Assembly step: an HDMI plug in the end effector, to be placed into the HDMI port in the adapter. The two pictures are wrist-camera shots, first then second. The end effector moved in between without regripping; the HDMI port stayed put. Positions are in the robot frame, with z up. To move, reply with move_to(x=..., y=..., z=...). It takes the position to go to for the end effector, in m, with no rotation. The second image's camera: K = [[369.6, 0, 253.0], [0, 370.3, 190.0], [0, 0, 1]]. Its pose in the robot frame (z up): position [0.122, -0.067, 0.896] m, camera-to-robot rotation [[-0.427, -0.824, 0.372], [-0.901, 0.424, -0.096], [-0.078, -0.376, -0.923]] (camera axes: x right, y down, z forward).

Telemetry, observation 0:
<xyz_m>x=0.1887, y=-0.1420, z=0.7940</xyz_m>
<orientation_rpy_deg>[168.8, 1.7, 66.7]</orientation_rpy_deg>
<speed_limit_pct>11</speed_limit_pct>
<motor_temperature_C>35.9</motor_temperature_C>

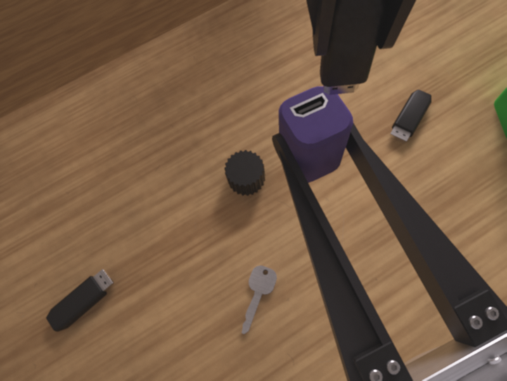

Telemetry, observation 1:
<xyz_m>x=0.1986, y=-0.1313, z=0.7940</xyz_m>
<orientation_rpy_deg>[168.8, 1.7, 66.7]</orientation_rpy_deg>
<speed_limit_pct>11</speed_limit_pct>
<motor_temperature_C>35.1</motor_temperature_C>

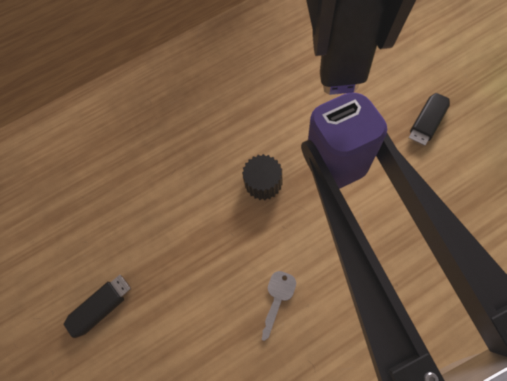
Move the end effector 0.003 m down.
move_to(x=0.1986, y=-0.1313, z=0.7910)
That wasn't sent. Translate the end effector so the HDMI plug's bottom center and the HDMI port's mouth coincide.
move_to(x=0.1936, y=-0.1313, z=0.7834)
